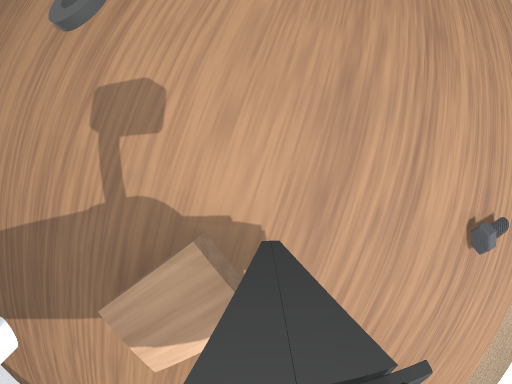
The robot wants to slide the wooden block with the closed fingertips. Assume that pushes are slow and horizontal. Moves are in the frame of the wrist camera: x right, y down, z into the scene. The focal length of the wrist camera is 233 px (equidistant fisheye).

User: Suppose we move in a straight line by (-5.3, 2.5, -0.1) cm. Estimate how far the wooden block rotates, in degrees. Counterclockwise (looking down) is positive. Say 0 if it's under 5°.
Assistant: 13

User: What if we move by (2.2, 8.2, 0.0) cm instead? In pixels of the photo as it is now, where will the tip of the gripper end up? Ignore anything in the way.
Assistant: (301, 358)

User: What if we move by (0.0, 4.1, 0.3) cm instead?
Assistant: (269, 308)
